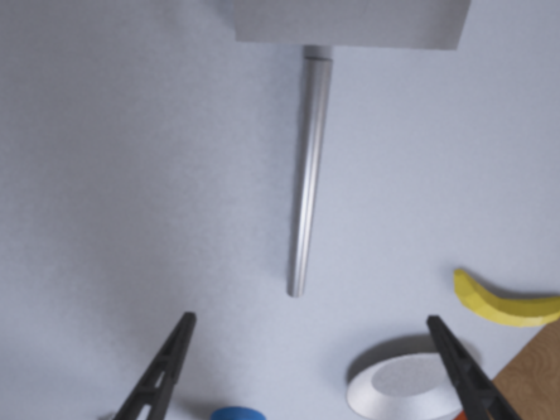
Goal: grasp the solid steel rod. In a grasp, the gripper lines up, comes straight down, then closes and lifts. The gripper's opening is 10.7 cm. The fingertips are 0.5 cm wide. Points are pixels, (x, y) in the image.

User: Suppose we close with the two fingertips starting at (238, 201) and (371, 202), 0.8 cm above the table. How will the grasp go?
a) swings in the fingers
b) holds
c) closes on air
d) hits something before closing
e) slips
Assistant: b
